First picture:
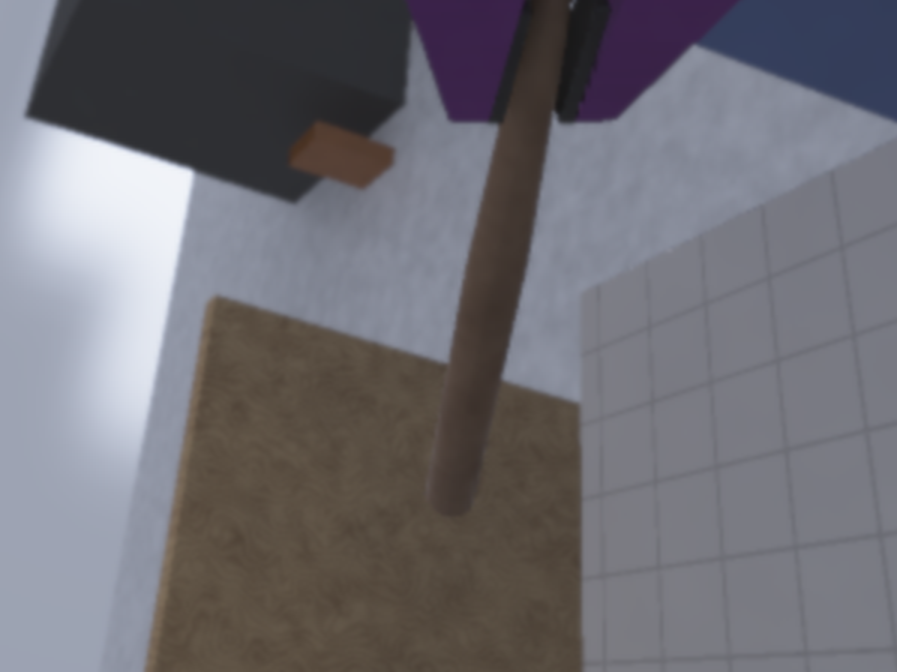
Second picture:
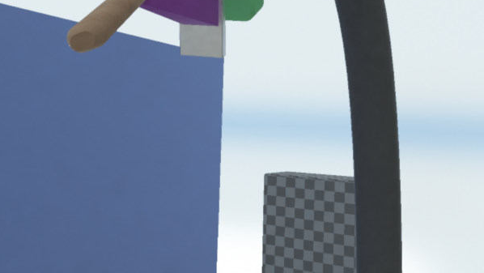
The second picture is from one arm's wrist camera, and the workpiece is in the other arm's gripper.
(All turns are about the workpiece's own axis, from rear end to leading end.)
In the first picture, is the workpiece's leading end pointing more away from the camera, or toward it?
Away

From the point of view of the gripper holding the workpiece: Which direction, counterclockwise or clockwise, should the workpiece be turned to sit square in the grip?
Counterclockwise

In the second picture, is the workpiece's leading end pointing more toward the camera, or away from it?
Toward
